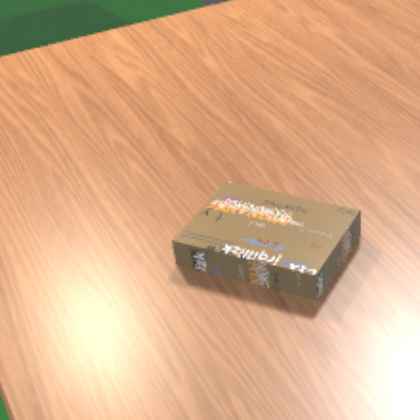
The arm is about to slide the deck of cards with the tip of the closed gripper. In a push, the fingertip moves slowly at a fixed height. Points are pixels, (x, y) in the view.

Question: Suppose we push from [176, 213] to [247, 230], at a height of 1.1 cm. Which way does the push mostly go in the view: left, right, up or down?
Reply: right

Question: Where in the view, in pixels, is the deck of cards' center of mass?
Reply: [269, 237]

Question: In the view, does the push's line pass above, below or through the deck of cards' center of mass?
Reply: Through it

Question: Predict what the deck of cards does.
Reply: It slides along with almost no turn.
